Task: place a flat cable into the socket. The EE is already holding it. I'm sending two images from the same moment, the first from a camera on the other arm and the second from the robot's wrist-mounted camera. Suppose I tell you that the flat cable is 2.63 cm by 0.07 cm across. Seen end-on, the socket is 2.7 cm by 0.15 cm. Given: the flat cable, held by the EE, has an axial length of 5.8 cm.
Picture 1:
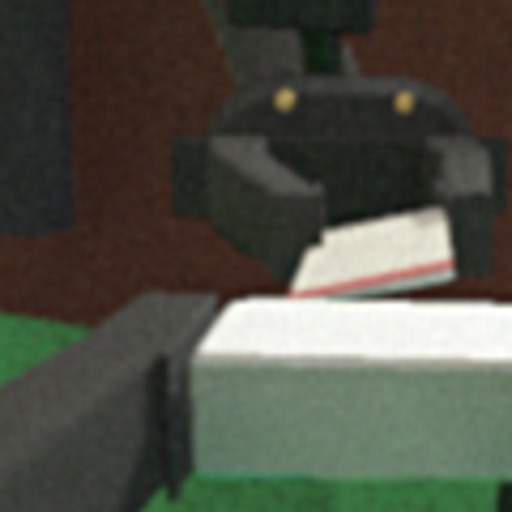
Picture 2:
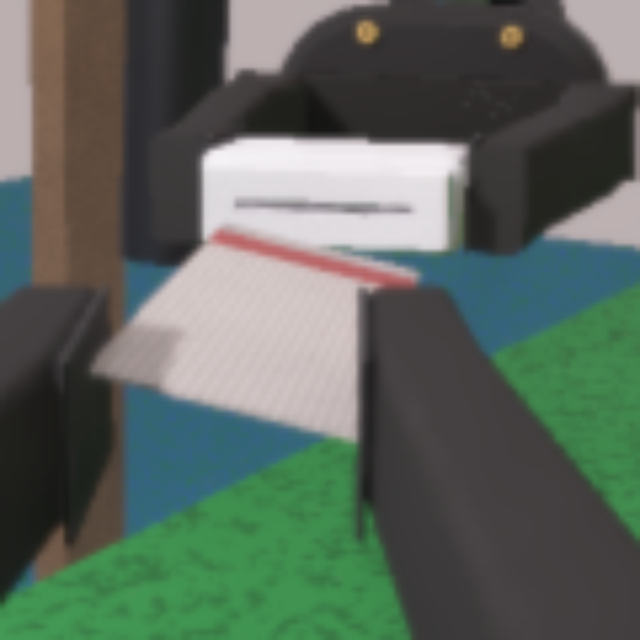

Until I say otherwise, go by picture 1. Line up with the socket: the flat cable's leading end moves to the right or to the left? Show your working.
Leading end at (369, 293), socket at (391, 345)
Gap along the axis ≈ 25.9 mm
Pushed straight in, it lands at (348, 352)
Its miss has a component of 38.7 px to the left
Scale that way ≈ 7.66 px/mm
Offset = 38.7 / 7.66 = 5.1 mm
Answer: Right
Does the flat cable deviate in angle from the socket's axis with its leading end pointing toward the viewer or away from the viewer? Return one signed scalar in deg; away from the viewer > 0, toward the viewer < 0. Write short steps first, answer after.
Leading end at (369, 293)
50 mm back along its center line: (378, 230)
If it were straight, that would be at (396, 216)
The difference has a component of 18.1 px away from the viewer
At about 4.89 px/mm, that's 18.1 / 4.89 = 3.7 mm
Its back end leans asin(3.7 / 50) = 4° that way, so its leading end points toward the viewer
Answer: -4
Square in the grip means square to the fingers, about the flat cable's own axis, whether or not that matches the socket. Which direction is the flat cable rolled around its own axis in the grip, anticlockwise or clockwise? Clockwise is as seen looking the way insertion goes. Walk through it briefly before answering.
Across its leading end, its midline runs from (286, 311) to (450, 275)
Square in the fingers, that would run from (284, 293) to (452, 292)
So it's rolled about 13° clockwise
Answer: Clockwise
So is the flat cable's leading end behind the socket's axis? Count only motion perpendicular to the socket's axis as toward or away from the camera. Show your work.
Picture 1: leading end at (369, 293), socket at (391, 345)
Picture 2: leading end at (322, 249), socket at (323, 208)
Let g be the gap along the axis, d the offset away from picture 1's camera, and s the offset to the right in picture 1
s ≈ -5.1 mm
In picture 1 it looks 7.1 mm out along the axis: 0.36 g - 0.93 d - 0.04 s = 7.1
In picture 2 it looks 3.3 mm out along the axis: 0.27 g + 0.36 d + 0.89 s = 3.3
Solving: g = 25.7 mm, d = 2.5 mm
Answer: Yes
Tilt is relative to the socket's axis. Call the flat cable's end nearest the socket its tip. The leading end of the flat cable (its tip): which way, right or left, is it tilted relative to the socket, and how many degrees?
Right, 3°
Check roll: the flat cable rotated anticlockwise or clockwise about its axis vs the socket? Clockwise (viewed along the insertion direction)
Clockwise
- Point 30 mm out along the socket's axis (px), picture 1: (407, 279)
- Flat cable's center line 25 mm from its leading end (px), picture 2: (288, 303)
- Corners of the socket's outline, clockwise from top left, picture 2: (235, 200), (413, 207), (412, 217), (235, 210)
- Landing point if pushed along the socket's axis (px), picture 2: (360, 217)
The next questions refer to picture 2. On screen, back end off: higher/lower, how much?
Lower, 3°
